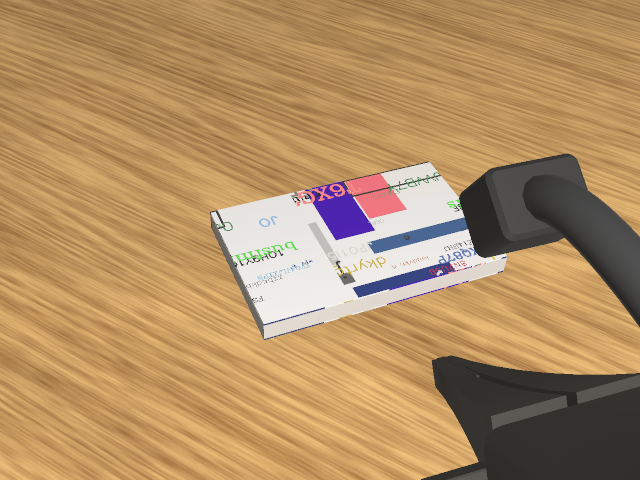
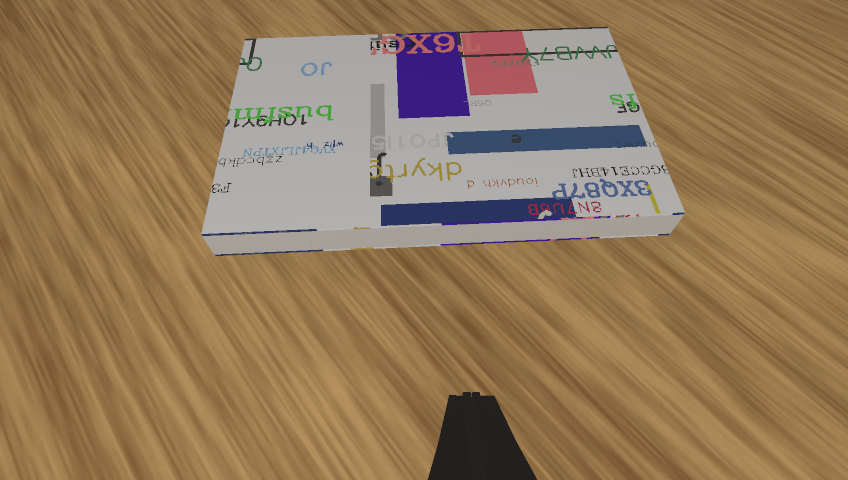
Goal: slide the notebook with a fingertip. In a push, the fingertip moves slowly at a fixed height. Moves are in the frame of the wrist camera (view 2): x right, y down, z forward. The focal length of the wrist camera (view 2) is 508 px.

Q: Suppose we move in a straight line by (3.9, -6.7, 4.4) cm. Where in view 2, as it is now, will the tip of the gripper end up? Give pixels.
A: (581, 149)

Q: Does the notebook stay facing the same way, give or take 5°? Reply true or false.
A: false
